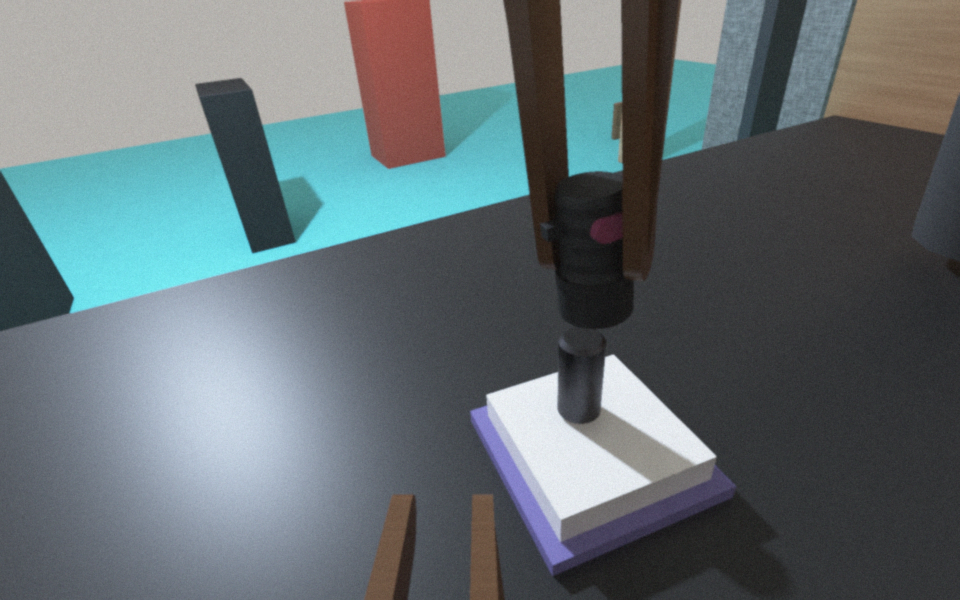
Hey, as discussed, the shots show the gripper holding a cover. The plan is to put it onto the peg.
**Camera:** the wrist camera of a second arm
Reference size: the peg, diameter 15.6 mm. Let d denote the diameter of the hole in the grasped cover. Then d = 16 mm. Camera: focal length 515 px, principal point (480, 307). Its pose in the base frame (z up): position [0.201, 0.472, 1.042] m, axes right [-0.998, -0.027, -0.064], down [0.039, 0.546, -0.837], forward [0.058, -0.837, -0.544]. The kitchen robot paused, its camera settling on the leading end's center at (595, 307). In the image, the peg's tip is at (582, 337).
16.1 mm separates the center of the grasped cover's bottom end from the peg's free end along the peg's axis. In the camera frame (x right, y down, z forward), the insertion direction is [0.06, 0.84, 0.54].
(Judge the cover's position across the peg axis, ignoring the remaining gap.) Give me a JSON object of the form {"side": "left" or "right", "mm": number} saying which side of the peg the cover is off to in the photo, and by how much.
{"side": "right", "mm": 3}

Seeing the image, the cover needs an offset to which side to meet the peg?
The left

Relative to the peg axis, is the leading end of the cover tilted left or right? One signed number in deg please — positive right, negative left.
5

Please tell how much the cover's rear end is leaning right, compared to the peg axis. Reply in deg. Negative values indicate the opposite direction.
-5

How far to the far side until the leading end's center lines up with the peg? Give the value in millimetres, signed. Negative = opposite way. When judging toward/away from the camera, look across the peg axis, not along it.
6

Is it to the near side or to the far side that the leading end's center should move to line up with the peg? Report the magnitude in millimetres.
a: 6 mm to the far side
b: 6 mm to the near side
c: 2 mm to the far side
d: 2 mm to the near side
a

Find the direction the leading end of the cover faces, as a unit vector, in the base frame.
[-0.09, -0.03, -1.00]

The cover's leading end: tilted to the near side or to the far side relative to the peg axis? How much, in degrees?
3 degrees to the far side

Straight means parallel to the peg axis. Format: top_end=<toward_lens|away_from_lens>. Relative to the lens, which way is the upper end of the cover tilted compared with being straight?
top_end=toward_lens

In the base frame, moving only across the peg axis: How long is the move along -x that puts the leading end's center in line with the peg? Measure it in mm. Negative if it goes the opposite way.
-2

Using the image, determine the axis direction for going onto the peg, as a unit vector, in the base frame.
[0.00, 0.00, -1.00]

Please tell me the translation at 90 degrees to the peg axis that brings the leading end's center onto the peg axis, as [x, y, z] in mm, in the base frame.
[2.1, -6.8, 0.0]
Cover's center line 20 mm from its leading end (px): (593, 249)
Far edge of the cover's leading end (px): (596, 287)
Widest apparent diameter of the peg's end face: 39 px
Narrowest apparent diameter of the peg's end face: 23 px
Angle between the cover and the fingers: 0 degrees
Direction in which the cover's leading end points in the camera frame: [0.15, 0.81, 0.56]
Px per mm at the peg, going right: 3.1
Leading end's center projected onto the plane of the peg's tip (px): (592, 350)
